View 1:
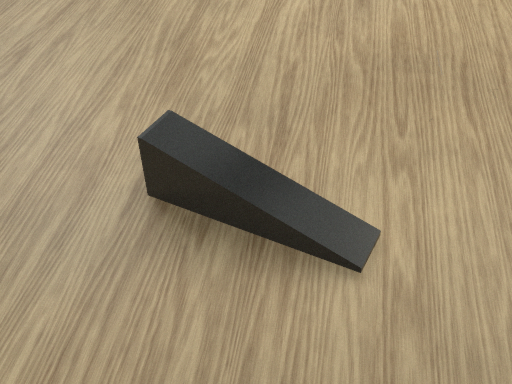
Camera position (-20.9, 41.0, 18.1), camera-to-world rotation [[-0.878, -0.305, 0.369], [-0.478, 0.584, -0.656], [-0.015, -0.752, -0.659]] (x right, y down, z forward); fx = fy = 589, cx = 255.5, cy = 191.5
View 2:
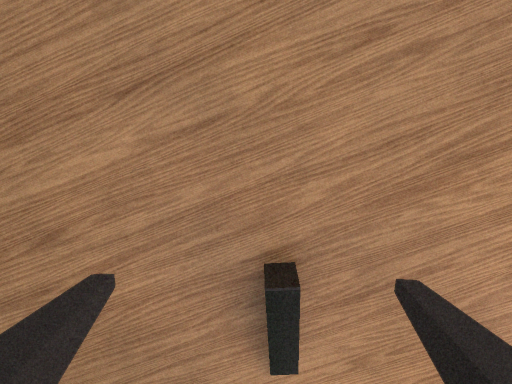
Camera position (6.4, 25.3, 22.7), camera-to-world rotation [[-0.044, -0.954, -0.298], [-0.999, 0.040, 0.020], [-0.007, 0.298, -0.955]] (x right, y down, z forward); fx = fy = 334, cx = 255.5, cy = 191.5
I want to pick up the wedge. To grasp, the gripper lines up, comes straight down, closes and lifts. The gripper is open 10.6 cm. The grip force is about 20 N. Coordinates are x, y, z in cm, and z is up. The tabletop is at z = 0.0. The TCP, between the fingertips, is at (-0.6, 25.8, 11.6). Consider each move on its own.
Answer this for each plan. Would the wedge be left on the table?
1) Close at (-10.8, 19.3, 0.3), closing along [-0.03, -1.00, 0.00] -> Yes.
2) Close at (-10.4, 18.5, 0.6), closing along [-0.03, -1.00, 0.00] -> Yes.
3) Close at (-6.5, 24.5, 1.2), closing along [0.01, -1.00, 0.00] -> No.
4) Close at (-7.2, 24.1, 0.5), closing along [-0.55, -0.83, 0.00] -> No.
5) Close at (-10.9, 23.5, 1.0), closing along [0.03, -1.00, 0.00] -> No.
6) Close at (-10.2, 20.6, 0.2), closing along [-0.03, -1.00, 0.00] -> No.
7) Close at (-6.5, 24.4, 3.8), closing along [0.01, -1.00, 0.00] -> Yes.
